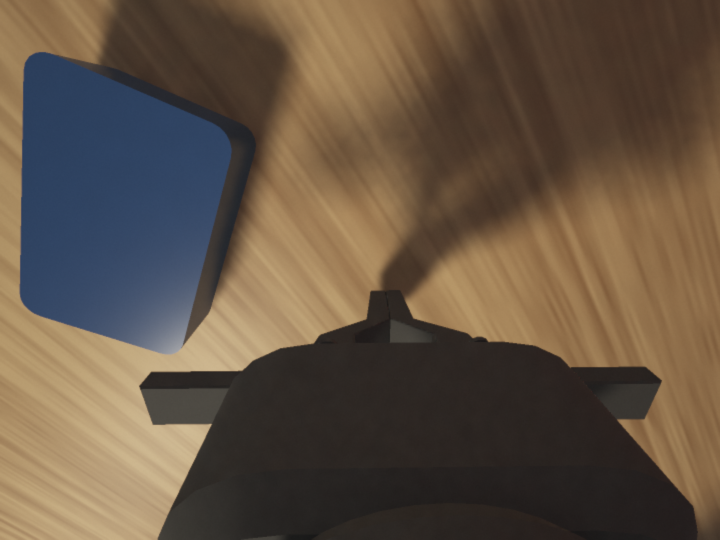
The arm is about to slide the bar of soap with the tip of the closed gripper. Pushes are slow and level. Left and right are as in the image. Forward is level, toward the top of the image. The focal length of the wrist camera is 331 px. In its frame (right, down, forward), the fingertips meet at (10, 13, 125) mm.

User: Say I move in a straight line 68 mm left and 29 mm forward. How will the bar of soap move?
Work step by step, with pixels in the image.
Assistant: The push goes from (385, 304) to (187, 231).
In the image, it goes mostly left.
The center of mass is at (140, 220). Projected to the push's height, it's at (152, 215).
The push's line passes through the center of mass.
Pushing left, through the center of mass, slides it with almost no turn.
Answer: It slides along with almost no turn.

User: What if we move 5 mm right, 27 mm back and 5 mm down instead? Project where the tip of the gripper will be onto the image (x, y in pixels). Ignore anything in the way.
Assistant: (393, 355)
